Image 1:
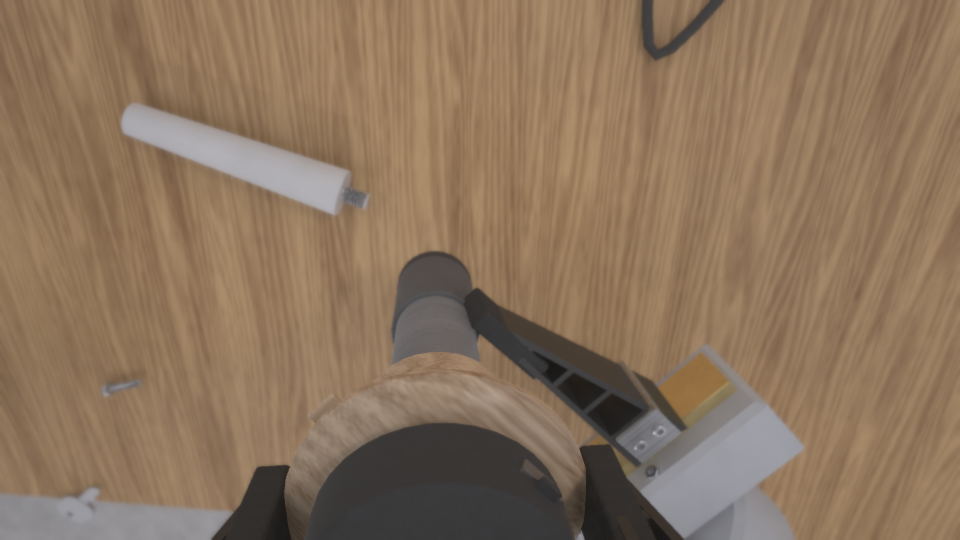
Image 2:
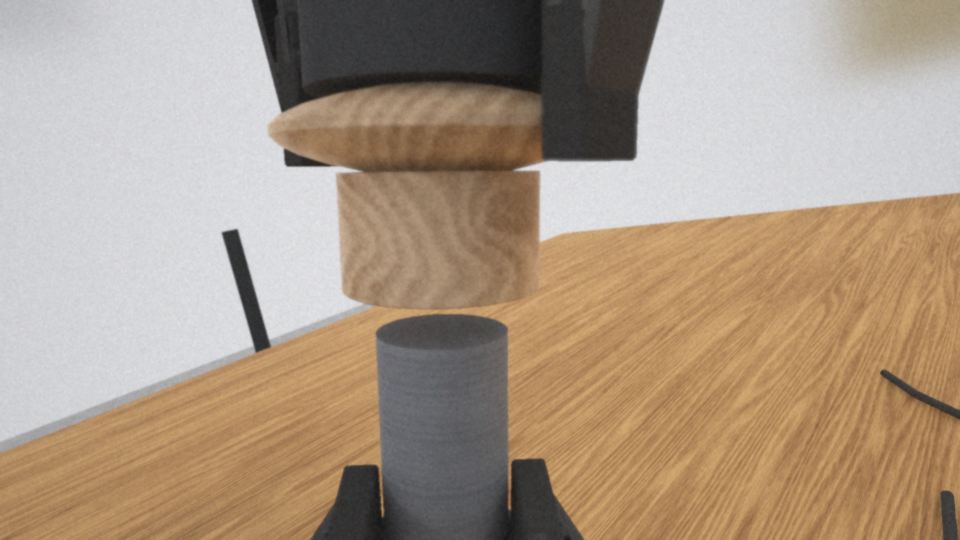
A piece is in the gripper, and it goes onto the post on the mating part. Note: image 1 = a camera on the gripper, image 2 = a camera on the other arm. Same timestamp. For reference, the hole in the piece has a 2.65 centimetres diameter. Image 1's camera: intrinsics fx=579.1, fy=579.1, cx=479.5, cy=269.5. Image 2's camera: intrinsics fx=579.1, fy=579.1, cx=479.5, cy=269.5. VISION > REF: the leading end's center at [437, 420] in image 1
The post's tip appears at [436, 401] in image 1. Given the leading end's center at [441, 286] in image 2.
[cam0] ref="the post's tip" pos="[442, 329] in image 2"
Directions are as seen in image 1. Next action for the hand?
It's lined up and straight, so push it straight on.
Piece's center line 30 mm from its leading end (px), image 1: [439, 511]
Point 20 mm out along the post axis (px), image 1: [437, 451]
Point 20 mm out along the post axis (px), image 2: [439, 224]
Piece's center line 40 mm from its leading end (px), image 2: [436, 63]
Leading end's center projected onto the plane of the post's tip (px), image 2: [442, 329]
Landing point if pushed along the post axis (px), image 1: [436, 401]

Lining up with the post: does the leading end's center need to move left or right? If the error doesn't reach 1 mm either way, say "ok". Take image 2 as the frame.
ok
